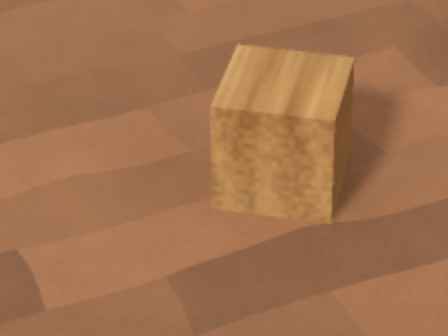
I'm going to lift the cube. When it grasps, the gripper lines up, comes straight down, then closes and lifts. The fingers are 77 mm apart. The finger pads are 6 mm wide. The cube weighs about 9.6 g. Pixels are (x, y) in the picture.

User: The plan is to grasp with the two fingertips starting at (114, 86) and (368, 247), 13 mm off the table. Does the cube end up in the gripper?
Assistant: No
